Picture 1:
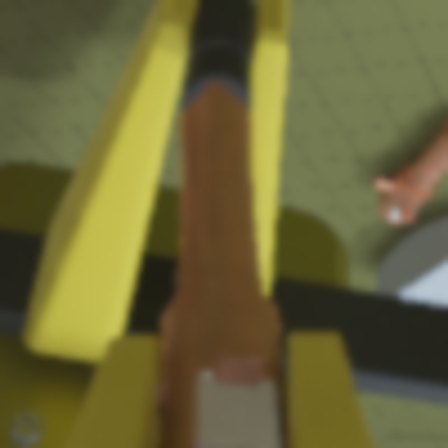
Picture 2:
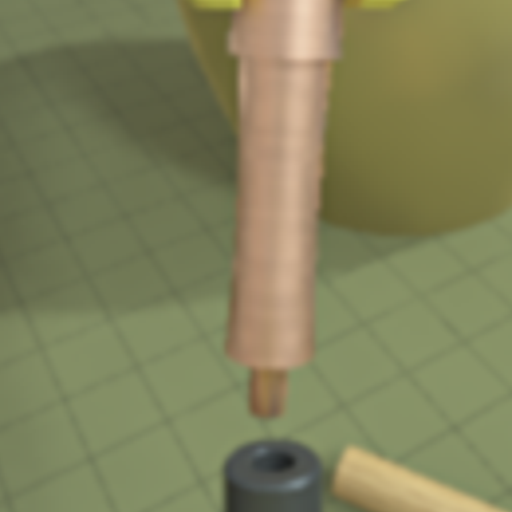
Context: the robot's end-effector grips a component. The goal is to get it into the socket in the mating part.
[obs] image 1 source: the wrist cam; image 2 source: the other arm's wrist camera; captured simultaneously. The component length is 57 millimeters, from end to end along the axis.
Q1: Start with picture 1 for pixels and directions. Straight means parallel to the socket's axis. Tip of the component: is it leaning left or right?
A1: Left.
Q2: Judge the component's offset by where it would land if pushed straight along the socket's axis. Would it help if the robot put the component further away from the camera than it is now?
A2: Yes
